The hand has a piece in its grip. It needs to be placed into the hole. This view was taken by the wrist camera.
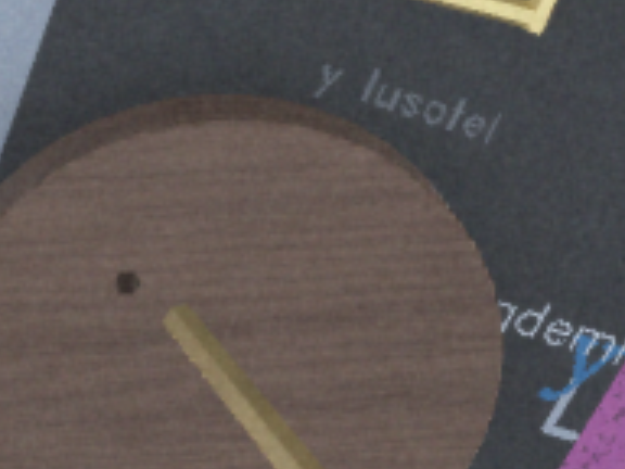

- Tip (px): [178, 317]
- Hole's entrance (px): [126, 283]
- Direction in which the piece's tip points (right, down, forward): [-0.33, -0.43, 0.84]
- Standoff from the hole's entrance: 42 mm
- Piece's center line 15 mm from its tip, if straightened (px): [195, 388]
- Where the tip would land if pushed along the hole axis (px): [143, 175]
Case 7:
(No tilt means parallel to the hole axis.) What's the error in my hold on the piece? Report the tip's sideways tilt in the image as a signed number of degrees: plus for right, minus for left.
-15.3°
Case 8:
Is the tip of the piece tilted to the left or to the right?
The tip is tilted to the left.
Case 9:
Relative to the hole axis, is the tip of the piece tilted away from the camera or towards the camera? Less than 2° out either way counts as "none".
Towards
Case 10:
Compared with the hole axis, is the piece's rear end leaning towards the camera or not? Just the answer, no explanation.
No
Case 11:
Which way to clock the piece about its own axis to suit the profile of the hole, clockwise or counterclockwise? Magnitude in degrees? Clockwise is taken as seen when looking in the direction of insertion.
Hard to tell from this view: somewhere between 27.0° clockwise and 6.0° counterclockwise. A closer look or another angle would help.
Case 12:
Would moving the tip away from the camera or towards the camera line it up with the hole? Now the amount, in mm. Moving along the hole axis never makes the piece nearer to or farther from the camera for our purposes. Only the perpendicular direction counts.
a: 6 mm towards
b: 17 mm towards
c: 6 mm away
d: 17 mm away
d
